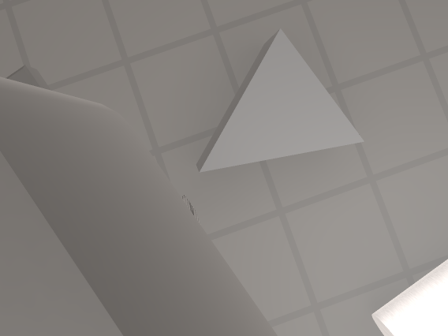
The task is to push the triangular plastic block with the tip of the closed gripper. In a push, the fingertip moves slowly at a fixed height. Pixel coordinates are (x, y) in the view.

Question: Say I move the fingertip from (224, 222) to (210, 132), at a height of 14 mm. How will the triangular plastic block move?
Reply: It slides, and turns clockwise by about 25° (seen from above).
